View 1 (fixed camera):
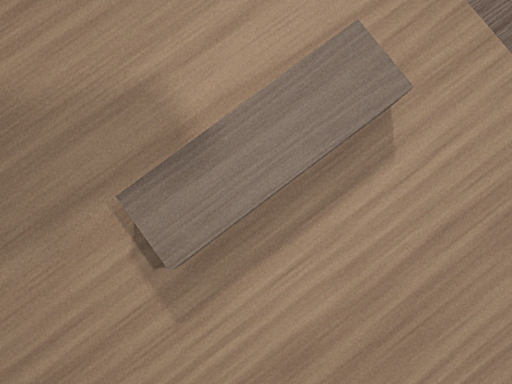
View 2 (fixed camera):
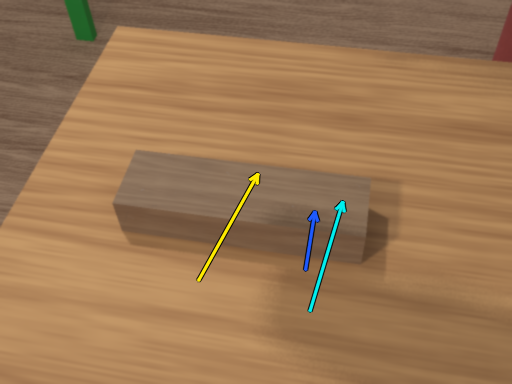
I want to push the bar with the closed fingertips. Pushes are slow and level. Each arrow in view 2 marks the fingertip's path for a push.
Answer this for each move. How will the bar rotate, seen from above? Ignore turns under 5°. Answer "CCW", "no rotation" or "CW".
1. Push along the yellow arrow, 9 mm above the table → CW
